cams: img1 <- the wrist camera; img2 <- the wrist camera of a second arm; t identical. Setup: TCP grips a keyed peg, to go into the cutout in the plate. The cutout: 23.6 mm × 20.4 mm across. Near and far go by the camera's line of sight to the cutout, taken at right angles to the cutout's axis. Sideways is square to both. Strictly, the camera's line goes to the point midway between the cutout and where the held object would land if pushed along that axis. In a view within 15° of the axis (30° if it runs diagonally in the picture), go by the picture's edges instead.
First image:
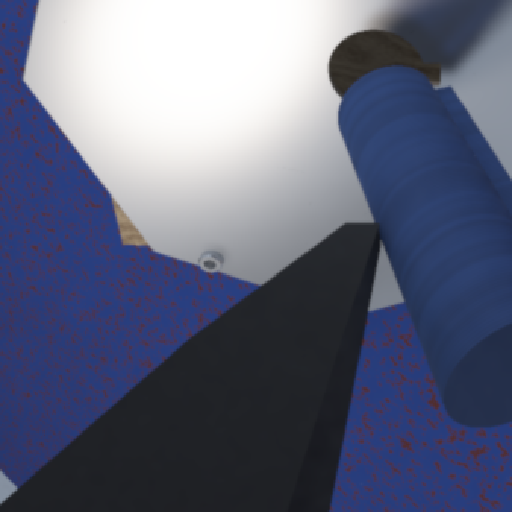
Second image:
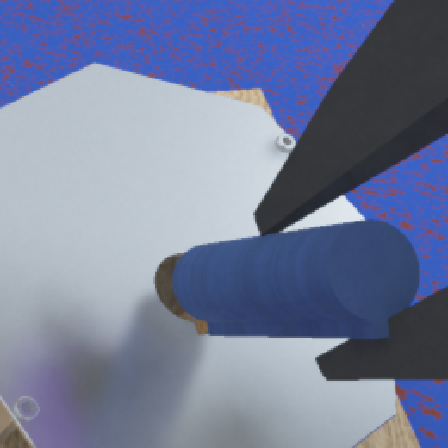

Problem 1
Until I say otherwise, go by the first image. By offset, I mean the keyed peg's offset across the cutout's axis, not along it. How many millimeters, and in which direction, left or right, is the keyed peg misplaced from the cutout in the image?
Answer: 3.9 mm, right
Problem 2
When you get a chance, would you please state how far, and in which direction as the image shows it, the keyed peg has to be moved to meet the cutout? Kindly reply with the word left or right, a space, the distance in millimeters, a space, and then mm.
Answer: left 3.9 mm
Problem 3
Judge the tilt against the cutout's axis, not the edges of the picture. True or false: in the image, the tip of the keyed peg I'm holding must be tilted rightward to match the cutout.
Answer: True
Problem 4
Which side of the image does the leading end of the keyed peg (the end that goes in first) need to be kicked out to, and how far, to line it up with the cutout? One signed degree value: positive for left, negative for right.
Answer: -22°
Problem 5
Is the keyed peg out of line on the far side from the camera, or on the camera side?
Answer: On the far side from the camera, 0.8 mm.
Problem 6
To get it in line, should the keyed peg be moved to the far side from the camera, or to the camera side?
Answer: To the camera side, 0.8 mm.
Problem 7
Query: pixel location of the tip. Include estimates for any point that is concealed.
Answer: (387, 110)
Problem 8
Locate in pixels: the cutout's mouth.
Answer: (376, 72)
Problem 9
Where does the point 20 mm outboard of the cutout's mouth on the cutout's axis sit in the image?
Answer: (363, 129)
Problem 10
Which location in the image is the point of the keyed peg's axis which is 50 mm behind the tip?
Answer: (483, 306)
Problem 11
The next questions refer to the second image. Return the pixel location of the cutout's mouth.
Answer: (191, 287)
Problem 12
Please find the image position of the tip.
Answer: (209, 282)
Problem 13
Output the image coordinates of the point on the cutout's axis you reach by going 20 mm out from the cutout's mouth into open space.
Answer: (225, 254)
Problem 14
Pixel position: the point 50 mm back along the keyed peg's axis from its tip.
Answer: (336, 272)
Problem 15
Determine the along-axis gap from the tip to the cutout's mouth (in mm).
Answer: 11.3 mm
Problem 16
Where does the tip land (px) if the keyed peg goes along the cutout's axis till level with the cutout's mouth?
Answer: (190, 300)
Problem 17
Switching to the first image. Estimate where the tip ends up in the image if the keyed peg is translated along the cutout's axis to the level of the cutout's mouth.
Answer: (393, 79)
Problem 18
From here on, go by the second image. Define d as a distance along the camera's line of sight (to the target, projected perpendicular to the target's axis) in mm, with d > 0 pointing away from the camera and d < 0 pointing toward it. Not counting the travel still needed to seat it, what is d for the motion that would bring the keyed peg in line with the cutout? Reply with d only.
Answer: 3.2
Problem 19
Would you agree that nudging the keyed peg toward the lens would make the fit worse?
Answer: Yes
